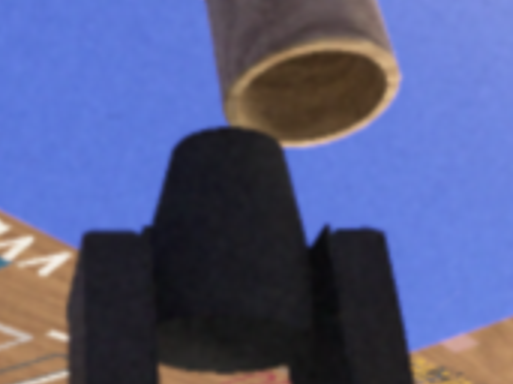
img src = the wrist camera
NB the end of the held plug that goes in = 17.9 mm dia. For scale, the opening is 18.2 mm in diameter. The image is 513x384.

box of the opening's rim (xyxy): [236, 49, 387, 142]
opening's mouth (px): (312, 99)

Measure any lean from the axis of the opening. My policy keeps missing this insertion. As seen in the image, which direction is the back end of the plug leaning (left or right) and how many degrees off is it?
Left, 7 degrees

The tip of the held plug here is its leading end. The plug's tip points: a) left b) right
b
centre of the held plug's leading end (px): (227, 157)

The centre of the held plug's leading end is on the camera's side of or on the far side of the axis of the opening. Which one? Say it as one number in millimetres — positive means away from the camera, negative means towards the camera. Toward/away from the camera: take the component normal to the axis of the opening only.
2.1
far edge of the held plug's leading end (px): (235, 185)
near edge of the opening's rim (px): (307, 52)
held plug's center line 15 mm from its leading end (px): (226, 276)
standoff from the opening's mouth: 4.3 mm
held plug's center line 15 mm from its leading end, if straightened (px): (243, 275)

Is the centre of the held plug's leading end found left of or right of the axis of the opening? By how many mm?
11.0 mm left
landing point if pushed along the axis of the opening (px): (223, 127)
